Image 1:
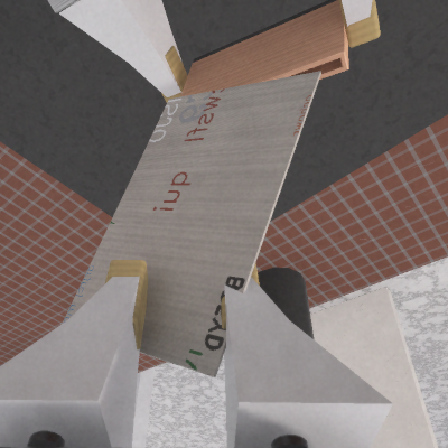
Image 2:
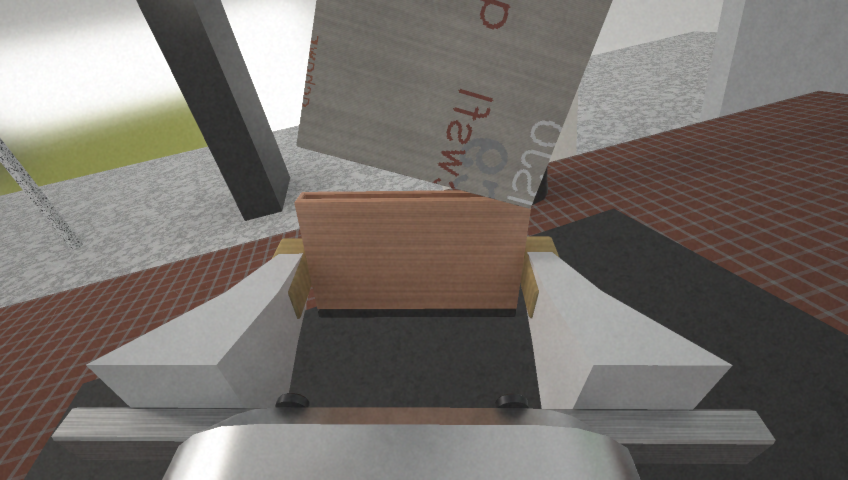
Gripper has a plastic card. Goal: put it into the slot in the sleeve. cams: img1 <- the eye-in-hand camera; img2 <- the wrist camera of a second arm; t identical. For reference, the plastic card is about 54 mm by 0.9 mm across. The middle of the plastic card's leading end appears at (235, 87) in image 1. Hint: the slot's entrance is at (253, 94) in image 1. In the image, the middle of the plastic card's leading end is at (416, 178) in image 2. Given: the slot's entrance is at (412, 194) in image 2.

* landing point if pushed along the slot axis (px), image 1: (239, 73)

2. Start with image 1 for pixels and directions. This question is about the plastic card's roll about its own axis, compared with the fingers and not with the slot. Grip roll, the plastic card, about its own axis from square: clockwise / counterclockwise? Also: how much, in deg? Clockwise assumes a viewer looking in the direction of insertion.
31.0° counterclockwise

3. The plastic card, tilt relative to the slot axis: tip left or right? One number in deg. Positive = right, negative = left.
8.6

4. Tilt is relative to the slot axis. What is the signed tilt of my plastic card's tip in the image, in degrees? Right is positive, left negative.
8.6°
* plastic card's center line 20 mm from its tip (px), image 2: (441, 85)

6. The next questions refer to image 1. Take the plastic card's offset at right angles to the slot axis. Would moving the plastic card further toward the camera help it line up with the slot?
No

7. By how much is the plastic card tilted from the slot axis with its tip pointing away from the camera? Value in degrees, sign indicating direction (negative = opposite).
-16.3

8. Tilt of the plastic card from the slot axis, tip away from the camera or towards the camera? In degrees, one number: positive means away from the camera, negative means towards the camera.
-16.3
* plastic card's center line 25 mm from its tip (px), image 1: (208, 152)
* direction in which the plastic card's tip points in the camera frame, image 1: [0.36, -0.89, 0.29]
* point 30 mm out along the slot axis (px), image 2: (407, 65)
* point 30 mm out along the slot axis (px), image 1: (242, 153)

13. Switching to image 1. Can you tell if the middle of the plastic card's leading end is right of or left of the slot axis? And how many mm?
6.0 mm left

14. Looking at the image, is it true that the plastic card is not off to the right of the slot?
Yes
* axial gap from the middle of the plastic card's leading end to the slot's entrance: 7.8 mm
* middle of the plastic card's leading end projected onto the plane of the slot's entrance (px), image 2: (417, 209)
